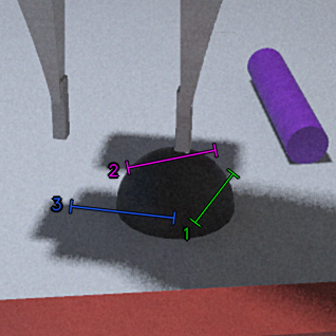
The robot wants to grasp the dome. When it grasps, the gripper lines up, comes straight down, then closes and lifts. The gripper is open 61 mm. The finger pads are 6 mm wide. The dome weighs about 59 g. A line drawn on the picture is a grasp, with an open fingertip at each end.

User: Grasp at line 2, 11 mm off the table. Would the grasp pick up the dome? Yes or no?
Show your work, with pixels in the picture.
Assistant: Open fingertips: (127, 167) and (215, 150)
Way in: clear.
The fingers overlap it by 1 mm from their tips.
They only catch its edge, so the first finger pushes it aside.
Answer: No
